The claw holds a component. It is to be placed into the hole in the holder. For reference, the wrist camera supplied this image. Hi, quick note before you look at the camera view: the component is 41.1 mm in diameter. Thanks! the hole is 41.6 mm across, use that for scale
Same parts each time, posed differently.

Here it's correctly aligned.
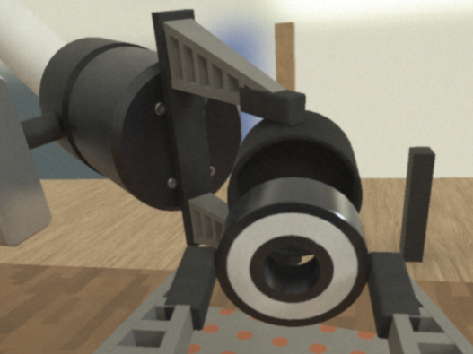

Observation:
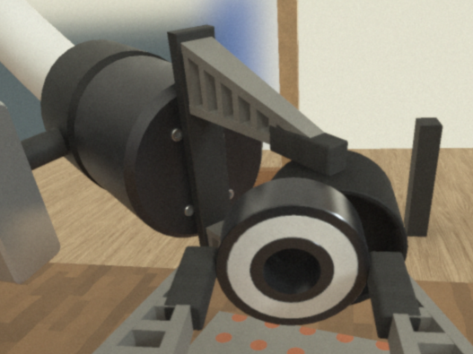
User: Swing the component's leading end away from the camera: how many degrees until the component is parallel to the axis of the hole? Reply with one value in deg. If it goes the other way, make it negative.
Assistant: -1.2
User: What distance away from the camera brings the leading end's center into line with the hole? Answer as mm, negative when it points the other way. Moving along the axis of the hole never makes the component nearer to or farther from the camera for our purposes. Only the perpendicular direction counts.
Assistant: 9
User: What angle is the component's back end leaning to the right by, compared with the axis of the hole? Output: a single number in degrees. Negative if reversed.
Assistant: 2.1
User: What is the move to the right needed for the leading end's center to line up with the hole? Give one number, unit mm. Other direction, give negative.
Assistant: 12
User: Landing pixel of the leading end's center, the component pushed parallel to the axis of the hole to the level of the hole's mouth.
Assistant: (291, 233)
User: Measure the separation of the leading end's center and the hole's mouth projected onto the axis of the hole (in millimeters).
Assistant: 5 mm

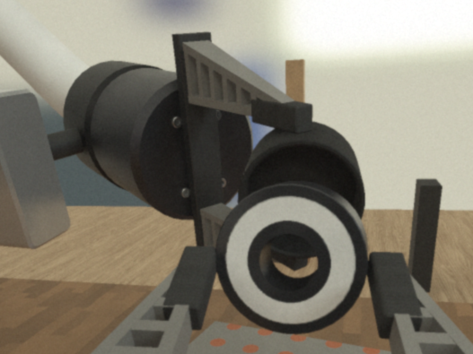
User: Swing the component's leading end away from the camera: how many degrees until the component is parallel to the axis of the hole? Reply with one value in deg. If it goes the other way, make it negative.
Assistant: -16.8
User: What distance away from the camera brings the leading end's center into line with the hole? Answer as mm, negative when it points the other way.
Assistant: 0
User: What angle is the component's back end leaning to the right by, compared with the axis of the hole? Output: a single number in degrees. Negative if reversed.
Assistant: -8.3
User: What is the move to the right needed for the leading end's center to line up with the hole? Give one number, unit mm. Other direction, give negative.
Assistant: 0
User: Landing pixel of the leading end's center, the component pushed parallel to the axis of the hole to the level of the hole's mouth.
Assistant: (299, 204)
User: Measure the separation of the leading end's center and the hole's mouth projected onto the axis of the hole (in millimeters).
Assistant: 35 mm
